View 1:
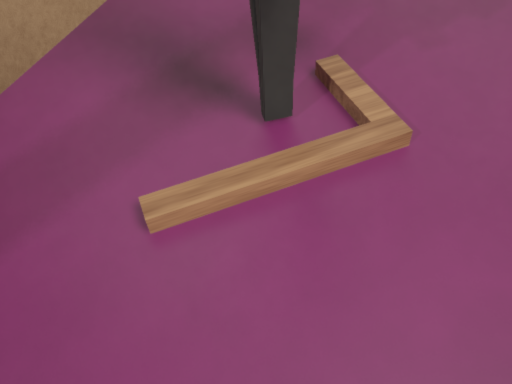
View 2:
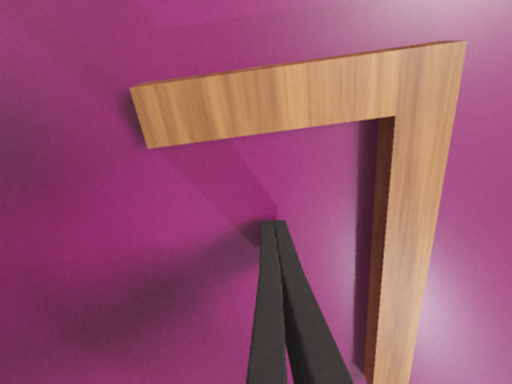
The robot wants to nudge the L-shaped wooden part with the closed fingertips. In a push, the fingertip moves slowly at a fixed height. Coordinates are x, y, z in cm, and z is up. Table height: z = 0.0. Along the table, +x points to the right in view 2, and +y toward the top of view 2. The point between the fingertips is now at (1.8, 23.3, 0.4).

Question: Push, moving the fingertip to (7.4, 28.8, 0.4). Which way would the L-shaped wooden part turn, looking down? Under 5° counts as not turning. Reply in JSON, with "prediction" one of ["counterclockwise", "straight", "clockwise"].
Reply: {"prediction": "clockwise"}

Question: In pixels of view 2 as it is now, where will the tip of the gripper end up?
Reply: (449, 97)
